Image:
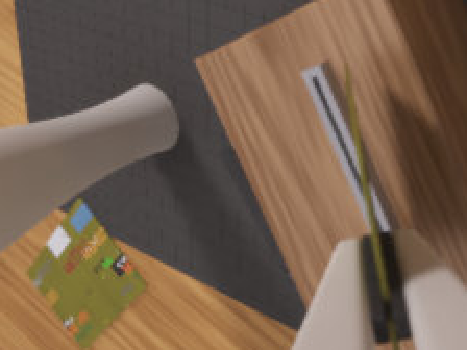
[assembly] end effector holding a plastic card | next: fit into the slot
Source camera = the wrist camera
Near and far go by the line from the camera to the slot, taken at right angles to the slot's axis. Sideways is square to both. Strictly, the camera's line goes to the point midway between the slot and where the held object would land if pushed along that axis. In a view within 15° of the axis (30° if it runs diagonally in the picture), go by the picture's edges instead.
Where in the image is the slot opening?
(353, 170)
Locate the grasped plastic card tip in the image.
(364, 165)
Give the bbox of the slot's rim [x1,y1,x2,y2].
[312, 77, 394, 258]
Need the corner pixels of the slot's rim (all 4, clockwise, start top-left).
(312, 79), (317, 77), (394, 257), (389, 258)
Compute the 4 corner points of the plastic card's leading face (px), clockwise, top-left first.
(344, 69), (348, 69), (383, 255), (380, 255)
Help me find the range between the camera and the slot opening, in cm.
20.2 cm
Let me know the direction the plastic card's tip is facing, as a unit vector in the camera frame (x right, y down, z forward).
[0.00, -0.25, 0.97]
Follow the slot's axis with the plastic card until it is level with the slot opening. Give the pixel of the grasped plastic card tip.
(373, 158)
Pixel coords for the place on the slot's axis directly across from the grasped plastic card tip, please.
(344, 176)
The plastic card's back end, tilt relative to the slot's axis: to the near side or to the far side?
near side
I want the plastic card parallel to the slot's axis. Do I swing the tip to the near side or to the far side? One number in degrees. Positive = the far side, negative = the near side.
-31
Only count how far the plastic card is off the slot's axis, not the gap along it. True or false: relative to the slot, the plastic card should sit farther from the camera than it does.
True
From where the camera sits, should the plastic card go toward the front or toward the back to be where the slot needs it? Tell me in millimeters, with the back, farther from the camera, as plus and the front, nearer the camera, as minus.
+8 mm
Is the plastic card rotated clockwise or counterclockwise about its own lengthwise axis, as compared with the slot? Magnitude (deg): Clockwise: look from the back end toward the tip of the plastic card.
clockwise, 14°
